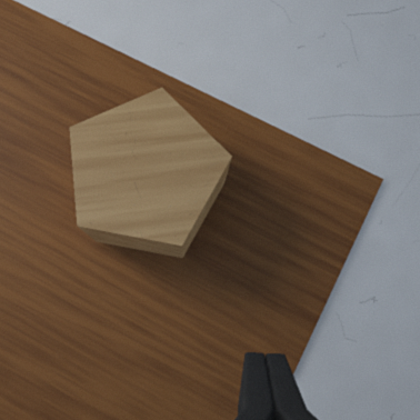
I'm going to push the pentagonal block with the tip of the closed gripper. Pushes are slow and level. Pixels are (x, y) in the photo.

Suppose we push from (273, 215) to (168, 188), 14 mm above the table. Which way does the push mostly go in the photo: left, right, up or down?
left

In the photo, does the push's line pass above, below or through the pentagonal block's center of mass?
Through it

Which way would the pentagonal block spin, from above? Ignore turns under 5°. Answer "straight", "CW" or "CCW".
straight
